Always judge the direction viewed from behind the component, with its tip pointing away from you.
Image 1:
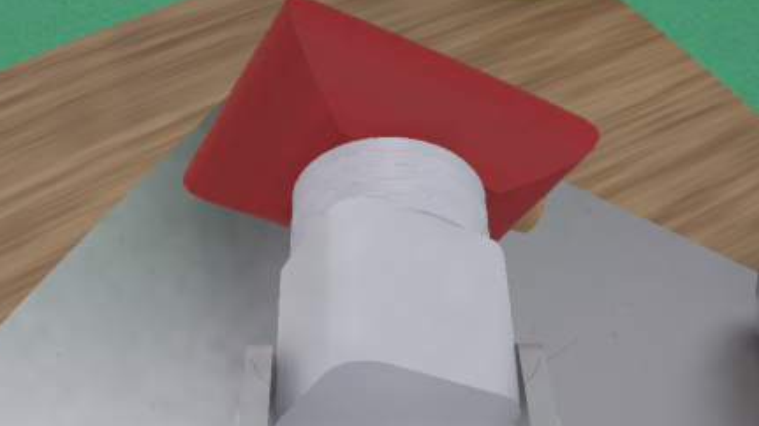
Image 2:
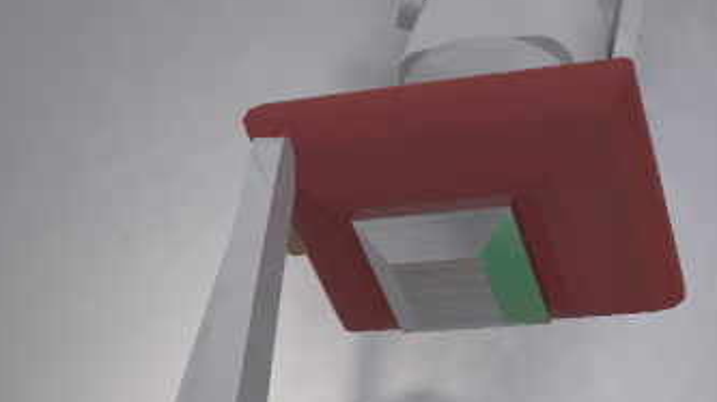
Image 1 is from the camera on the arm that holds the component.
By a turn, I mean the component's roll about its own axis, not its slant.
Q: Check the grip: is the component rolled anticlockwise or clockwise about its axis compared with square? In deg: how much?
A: 28° clockwise
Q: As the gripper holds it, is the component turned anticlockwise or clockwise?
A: Clockwise
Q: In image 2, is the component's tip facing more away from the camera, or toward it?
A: Toward
